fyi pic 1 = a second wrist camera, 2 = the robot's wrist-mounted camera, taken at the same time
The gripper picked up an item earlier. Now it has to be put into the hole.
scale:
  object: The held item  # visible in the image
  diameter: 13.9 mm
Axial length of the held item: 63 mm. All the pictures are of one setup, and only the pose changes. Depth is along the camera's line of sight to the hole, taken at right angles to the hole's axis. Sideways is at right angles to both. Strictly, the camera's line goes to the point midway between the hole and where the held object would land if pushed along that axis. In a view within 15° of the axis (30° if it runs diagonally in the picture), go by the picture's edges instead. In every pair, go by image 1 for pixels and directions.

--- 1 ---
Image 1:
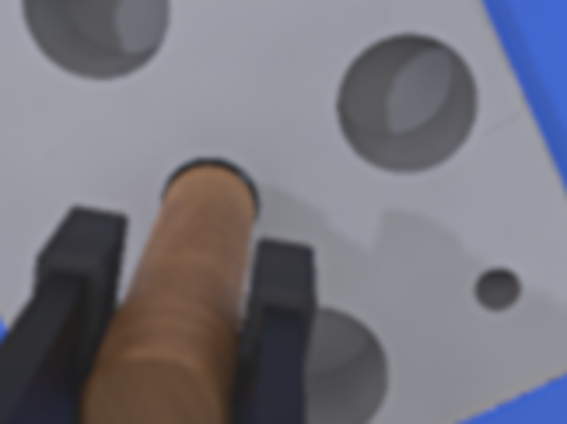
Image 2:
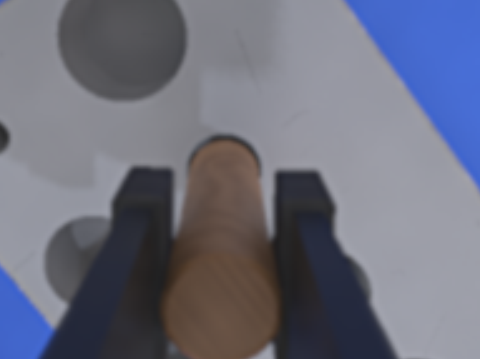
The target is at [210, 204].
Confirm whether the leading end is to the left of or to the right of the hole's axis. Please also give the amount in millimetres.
0 mm
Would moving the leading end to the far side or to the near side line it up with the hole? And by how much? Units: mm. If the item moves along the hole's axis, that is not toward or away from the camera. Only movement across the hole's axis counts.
0 mm
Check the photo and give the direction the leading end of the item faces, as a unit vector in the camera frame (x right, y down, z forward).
[-0.02, -0.32, 0.95]

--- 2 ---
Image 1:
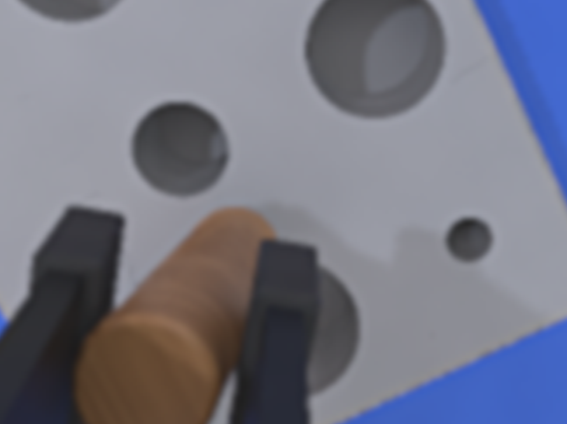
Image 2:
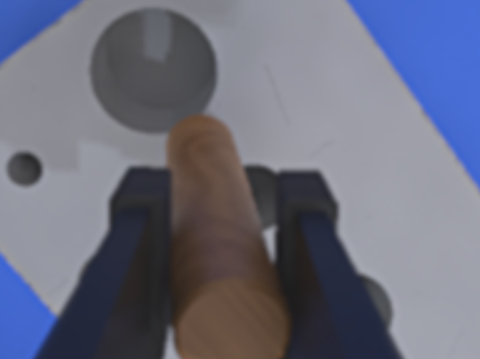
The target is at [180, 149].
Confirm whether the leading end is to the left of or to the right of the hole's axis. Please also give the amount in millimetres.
14 mm right
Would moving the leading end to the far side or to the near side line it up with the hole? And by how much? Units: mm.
10 mm to the near side
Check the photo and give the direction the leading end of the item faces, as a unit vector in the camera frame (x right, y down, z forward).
[0.05, -0.18, 0.98]
